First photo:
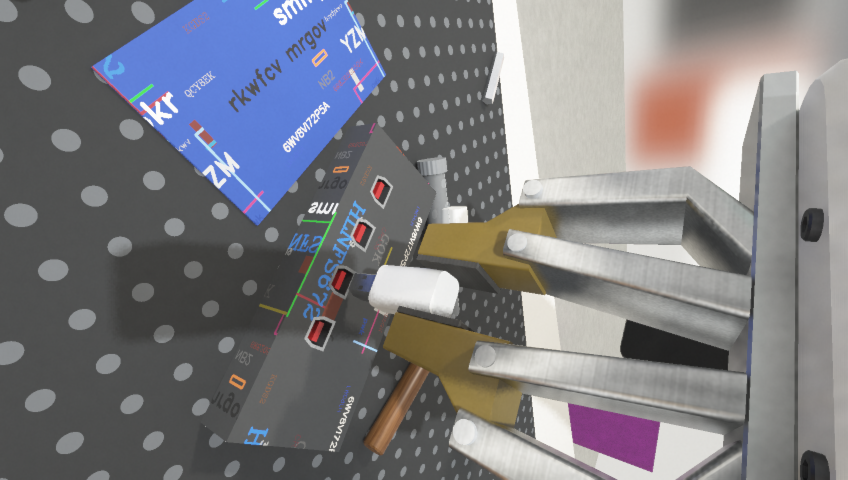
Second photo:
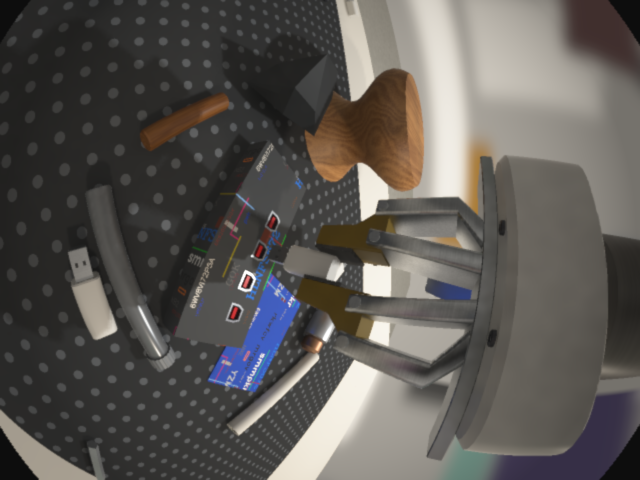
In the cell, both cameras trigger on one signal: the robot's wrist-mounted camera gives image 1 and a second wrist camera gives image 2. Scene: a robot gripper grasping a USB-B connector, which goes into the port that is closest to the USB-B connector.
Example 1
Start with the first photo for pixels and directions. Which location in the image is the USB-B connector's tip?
x=358, y=285
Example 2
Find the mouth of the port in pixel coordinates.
x=342, y=280
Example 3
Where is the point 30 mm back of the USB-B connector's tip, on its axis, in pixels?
x=428, y=294
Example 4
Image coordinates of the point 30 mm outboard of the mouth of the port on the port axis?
x=409, y=294
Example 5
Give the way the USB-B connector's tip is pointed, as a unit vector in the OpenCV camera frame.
[-0.76, -0.01, 0.65]
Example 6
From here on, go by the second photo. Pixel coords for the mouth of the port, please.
x=260, y=251
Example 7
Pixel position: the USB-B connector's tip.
x=273, y=253
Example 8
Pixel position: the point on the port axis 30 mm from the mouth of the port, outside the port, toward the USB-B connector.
x=304, y=261
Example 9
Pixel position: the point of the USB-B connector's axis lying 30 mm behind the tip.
x=322, y=267
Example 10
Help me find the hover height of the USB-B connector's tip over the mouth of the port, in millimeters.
9.1 mm
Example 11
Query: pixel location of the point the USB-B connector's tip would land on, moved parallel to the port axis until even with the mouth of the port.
x=261, y=251
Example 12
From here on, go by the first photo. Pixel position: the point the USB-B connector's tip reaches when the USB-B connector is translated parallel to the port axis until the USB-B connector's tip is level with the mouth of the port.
x=340, y=281
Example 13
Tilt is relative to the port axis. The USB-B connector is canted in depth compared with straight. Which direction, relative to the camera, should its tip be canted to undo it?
Toward the camera
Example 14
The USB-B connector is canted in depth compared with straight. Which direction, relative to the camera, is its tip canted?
Away from the camera
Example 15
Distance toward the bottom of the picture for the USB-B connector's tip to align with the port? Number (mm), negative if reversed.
-0.4
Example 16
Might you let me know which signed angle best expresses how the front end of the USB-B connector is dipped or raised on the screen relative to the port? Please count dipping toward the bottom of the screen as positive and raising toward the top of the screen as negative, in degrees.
+3°
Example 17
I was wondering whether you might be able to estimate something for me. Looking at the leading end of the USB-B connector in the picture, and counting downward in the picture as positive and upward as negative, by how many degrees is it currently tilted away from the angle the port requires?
+3°
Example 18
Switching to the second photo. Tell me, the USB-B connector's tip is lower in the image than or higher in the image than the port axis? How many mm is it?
higher, 0.4 mm
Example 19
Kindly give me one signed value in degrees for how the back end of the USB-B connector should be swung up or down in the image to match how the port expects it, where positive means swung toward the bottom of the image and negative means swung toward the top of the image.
-3°
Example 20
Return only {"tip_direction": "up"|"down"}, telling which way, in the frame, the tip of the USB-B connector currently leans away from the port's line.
{"tip_direction": "up"}
